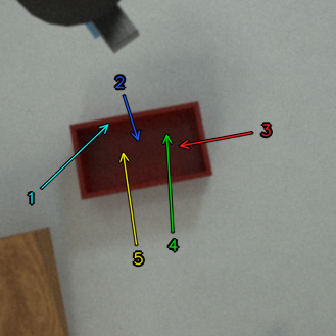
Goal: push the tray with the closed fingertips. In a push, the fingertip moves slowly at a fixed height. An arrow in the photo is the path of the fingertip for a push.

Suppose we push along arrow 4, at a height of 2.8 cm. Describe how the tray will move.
It slides, and turns counterclockwise by about 40° (seen from above).
